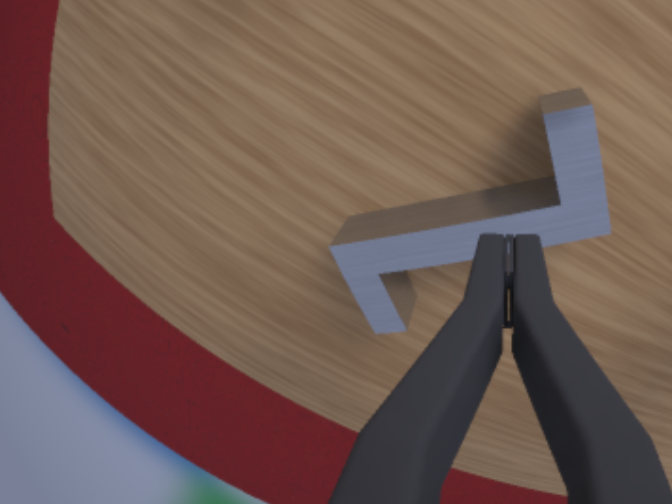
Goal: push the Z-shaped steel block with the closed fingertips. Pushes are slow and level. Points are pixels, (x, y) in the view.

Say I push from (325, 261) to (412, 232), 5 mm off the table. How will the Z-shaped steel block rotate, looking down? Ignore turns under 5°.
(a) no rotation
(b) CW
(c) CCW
a

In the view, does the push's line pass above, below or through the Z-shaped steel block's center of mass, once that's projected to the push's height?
Through it

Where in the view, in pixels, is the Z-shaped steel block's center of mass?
(465, 225)

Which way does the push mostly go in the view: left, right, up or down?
right
